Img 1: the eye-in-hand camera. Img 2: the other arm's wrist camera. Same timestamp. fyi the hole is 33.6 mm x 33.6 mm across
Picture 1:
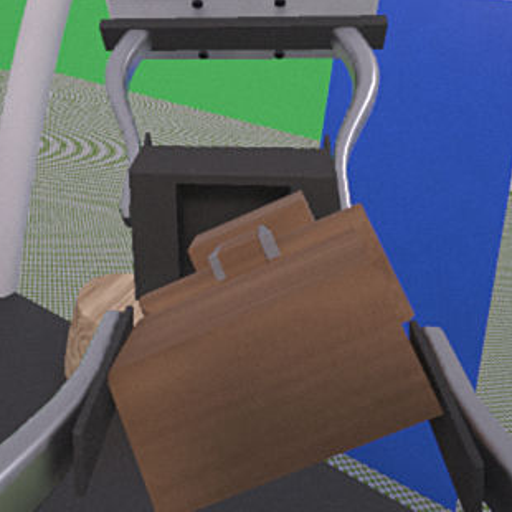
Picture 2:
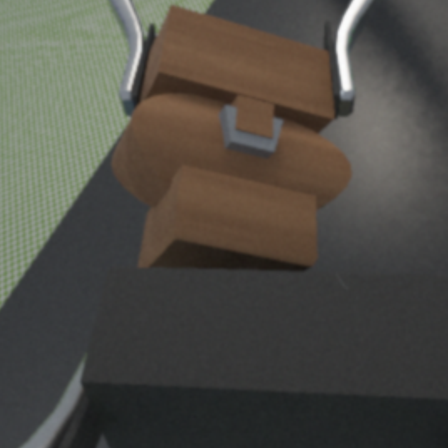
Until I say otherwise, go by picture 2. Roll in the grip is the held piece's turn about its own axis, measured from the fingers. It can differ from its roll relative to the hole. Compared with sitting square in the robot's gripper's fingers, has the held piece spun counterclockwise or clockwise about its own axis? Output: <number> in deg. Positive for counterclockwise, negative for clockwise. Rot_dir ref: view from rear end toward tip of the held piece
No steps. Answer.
24.5
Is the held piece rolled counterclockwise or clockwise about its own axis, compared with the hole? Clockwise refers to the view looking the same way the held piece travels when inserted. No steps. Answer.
Counterclockwise
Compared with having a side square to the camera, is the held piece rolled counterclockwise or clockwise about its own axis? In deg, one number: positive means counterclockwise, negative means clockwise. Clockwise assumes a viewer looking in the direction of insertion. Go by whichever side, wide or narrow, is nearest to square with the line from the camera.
18.6
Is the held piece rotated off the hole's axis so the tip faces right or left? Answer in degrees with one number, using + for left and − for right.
1.1
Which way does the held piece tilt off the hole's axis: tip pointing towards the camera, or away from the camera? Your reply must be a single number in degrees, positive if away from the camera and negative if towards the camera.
16.2
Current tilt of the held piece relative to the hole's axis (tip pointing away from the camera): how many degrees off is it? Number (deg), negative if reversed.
16.2
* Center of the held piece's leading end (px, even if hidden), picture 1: x=273, y=268
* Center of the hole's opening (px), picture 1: x=234, y=238
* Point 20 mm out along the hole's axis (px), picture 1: x=230, y=281
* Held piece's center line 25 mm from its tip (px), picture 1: x=271, y=304
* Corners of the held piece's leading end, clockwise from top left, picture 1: x=200, y=236, x=299, y=193, x=349, y=301, x=246, y=344
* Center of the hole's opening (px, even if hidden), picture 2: x=271, y=327
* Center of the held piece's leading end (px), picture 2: x=220, y=271
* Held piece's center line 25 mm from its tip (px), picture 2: x=229, y=166
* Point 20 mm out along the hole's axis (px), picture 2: x=270, y=240
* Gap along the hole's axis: 12 mm
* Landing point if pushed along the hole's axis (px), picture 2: x=216, y=327
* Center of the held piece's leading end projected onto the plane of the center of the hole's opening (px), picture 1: x=272, y=242
